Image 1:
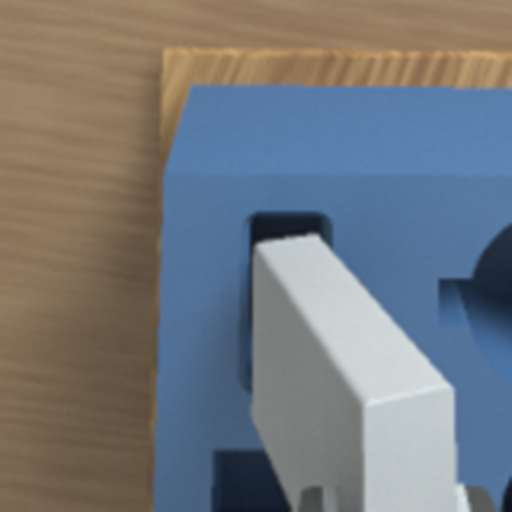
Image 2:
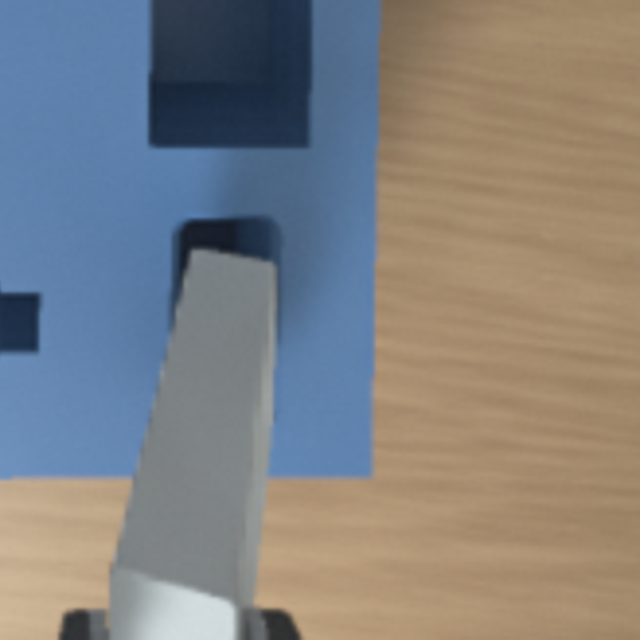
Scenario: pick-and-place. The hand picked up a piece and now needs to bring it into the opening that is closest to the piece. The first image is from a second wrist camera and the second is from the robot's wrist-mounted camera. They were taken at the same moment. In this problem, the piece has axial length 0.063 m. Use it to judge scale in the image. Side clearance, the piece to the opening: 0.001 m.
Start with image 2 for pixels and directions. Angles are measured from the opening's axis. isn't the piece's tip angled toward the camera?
yes
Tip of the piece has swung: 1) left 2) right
2
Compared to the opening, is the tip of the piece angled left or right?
Right.
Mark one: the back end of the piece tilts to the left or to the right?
left
